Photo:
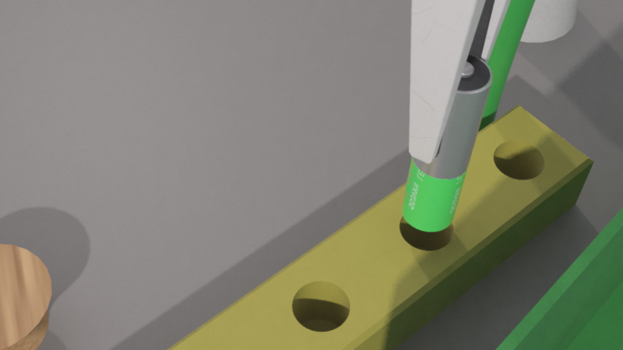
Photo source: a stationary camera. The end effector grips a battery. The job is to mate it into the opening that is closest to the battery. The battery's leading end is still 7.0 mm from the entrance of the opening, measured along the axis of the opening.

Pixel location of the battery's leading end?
(427, 212)

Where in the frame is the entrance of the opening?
(426, 228)

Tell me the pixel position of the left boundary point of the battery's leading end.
(401, 206)

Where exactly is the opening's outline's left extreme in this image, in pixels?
(399, 222)

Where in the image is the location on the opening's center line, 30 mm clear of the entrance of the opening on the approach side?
(441, 159)

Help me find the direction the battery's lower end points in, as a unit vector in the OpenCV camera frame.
[-0.07, 0.67, 0.74]

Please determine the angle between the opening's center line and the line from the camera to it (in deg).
36°

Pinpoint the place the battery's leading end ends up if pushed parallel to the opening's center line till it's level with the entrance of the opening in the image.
(424, 227)

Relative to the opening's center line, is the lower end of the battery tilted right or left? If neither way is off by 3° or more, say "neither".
neither

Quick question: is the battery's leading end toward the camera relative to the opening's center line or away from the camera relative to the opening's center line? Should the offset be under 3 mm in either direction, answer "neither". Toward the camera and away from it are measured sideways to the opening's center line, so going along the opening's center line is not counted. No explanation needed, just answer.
neither

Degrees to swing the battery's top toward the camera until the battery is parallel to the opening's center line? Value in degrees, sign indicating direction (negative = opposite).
5

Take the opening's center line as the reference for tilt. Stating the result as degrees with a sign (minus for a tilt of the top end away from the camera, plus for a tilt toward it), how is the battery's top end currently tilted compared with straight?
-5°
